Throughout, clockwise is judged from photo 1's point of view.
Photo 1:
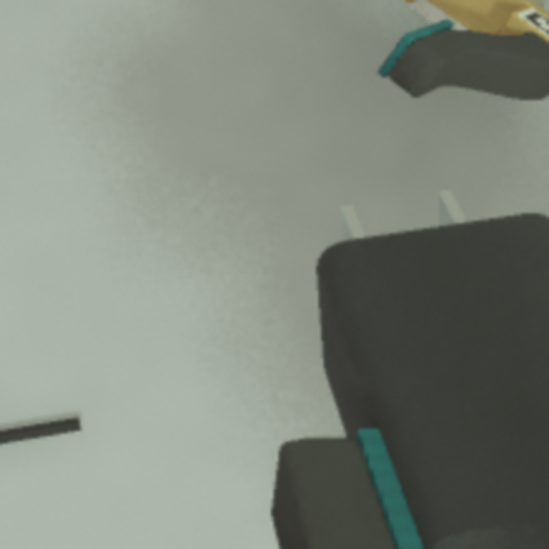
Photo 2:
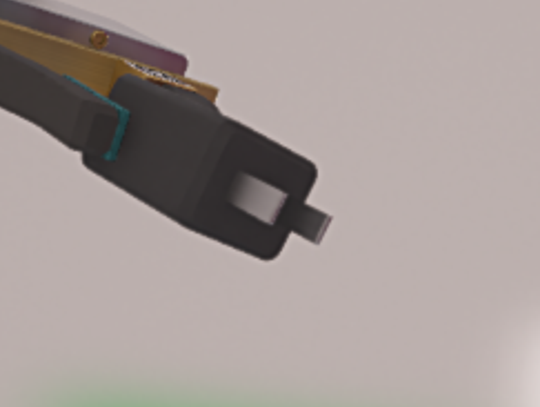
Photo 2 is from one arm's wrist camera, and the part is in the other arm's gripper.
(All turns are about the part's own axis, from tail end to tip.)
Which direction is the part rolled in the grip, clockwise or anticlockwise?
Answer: anticlockwise
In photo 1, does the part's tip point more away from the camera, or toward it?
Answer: away
